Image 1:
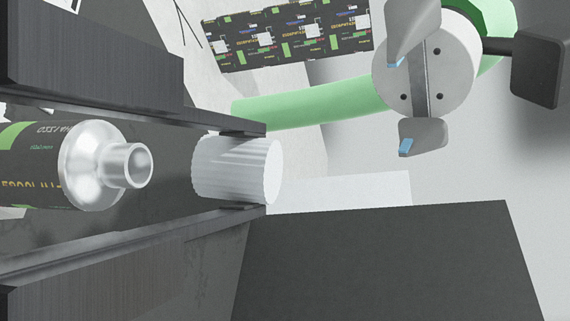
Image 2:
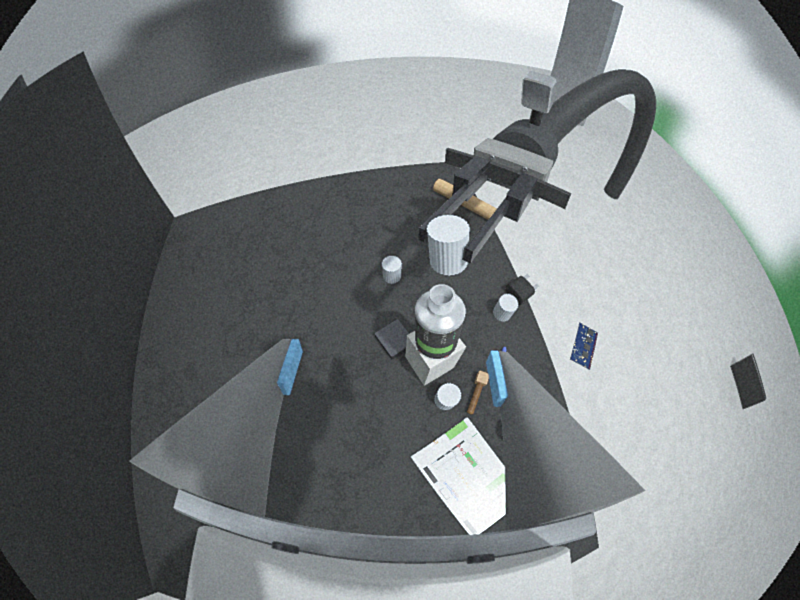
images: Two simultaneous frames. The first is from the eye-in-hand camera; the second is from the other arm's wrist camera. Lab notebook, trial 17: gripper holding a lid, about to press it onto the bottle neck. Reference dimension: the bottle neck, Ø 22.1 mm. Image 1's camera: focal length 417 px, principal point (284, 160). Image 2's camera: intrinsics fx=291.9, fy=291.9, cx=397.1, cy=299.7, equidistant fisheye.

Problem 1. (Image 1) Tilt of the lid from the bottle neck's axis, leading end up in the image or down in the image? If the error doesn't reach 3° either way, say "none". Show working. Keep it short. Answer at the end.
Leading end at (206, 165)
30 mm back along its center line: (270, 171)
If it were straight, that would be at (269, 165)
The difference has a component of 5.8 px down in the image
At about 2.35 px/mm, that's 5.8 / 2.35 = 2.5 mm
Its tail end leans asin(2.5 / 30) = 5° that way, so its leading end points up in the image
Final answer: Up
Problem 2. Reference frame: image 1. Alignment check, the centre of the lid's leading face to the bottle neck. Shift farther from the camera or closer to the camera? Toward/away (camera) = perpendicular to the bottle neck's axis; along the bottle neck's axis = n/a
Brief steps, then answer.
Image 1: leading end at (206, 165), bottle neck at (139, 165)
Image 2: leading end at (448, 260), bottle neck at (442, 294)
Let g be the gap along the axis, d the offset away from image 1's camera, and s the offset downward in image 1
s ≈ -0.4 mm
In image 1 it looks 27.9 mm out along the axis: 0.81 g + 0.59 d = 27.9
In image 2 it looks 25.1 mm out along the axis: 0.59 g - 0.73 d + 0.35 s = 25.1
Solving: g = 37.5 mm, d = -4.2 mm
Final answer: Farther
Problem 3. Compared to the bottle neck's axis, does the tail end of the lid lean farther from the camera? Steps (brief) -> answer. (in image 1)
If it were straight, the lid would be seen about 62° from end-on
It's seen about 64° from end-on
Its tail end leans 64 - 62 = 2° farther from the camera, so its leading end points closer to the camera
Final answer: Yes
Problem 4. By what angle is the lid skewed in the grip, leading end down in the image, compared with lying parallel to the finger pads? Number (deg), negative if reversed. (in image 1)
-5
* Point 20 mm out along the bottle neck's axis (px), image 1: (176, 166)
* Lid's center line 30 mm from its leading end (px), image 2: (448, 230)
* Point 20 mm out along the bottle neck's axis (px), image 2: (443, 279)
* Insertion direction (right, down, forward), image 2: [0.06, 0.57, 0.82]
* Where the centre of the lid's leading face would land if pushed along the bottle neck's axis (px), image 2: (445, 291)
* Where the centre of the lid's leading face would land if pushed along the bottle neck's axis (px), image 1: (134, 164)
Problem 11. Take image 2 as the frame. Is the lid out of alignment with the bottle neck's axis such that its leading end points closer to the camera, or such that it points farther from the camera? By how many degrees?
0°
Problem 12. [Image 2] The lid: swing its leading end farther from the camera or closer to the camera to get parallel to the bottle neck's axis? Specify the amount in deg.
0°
